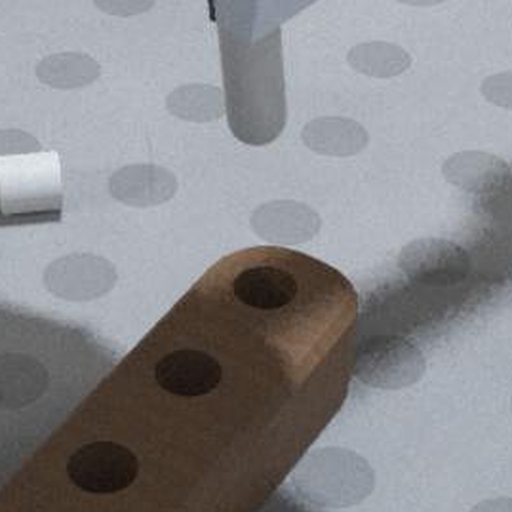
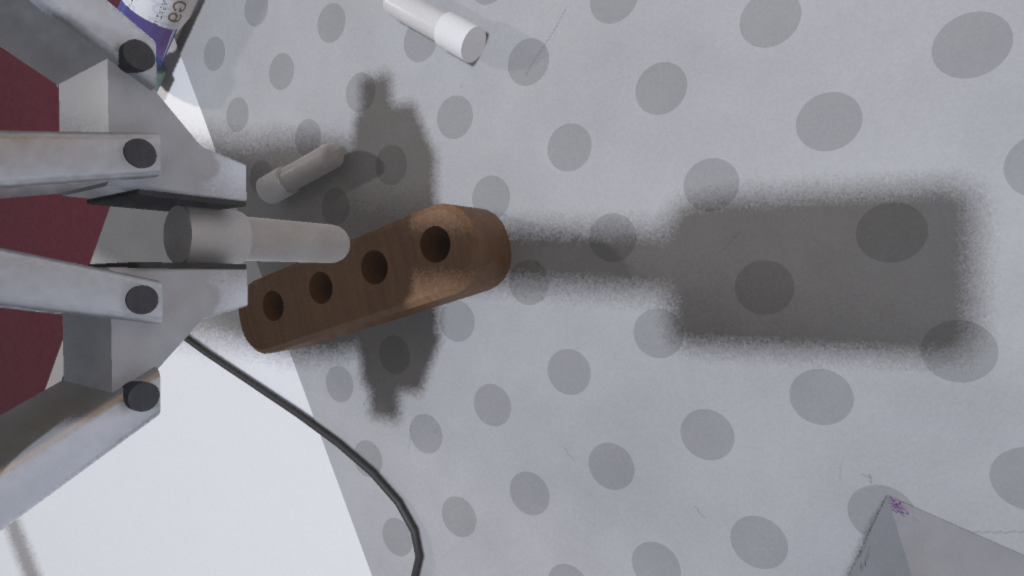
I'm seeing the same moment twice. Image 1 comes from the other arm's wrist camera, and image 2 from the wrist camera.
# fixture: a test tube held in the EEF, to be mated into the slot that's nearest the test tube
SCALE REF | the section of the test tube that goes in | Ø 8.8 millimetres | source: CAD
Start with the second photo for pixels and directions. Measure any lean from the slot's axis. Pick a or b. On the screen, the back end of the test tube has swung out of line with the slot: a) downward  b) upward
b
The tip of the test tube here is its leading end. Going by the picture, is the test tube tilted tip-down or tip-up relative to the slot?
tip-down
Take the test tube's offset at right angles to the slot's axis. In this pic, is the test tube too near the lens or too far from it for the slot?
Too far
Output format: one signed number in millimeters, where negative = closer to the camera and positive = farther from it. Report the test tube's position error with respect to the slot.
3
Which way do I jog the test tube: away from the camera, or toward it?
toward
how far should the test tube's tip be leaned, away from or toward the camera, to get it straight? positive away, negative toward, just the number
+7°
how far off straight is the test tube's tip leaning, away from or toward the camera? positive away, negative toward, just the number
-7°
